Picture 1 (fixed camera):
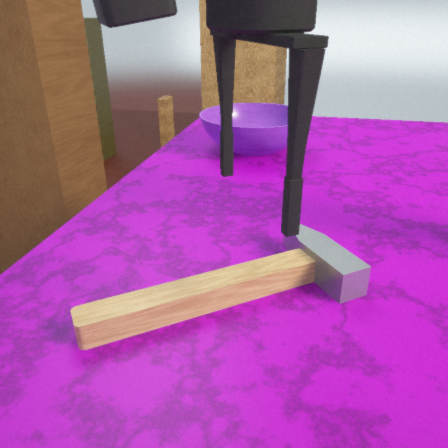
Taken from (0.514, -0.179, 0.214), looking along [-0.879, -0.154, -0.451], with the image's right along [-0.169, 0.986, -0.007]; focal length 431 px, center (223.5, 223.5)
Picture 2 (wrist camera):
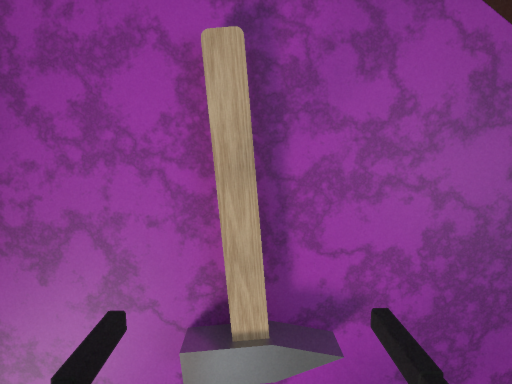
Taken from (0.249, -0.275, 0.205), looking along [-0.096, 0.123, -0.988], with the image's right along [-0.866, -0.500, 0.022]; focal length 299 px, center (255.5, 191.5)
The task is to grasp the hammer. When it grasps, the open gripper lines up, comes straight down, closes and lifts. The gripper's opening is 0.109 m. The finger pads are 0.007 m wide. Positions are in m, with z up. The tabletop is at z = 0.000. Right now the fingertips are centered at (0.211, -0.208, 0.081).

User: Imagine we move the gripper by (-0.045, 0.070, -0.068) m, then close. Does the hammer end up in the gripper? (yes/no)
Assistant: no
